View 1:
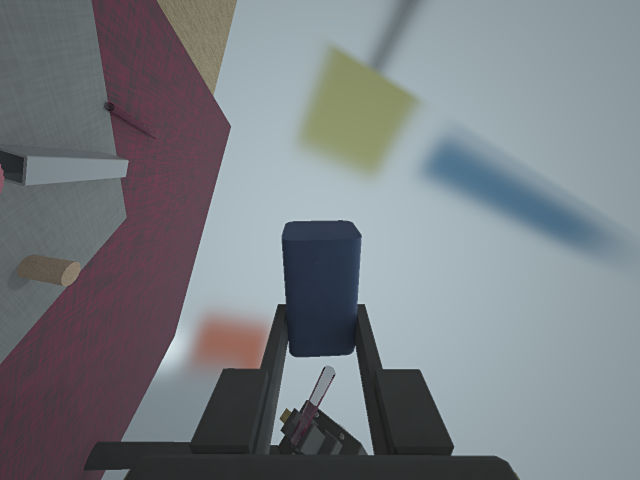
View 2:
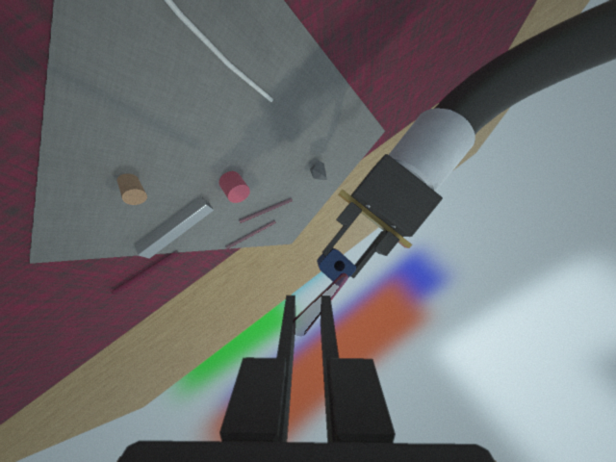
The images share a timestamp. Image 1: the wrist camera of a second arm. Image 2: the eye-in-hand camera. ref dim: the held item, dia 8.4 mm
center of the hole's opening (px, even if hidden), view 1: [322, 339]
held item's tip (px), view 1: [328, 372]
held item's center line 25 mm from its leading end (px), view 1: [319, 391]
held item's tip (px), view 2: [343, 277]
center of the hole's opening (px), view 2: [339, 265]
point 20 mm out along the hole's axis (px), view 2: [342, 268]
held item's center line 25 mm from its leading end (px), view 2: [338, 283]
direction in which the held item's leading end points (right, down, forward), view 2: [0.33, -0.01, 0.95]
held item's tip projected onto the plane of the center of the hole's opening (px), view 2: [339, 272]
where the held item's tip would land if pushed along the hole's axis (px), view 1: [329, 331]

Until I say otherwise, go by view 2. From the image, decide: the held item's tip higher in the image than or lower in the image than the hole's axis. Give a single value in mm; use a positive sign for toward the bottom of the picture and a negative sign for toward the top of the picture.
7.0

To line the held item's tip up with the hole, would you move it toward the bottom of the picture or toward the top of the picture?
up

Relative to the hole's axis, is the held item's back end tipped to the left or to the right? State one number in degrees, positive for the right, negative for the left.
-19

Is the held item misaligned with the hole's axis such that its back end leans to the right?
no

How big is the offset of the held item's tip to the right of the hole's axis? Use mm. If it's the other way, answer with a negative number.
-0.2

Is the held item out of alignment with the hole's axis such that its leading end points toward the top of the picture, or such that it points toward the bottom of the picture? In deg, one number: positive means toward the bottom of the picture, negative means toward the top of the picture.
-1
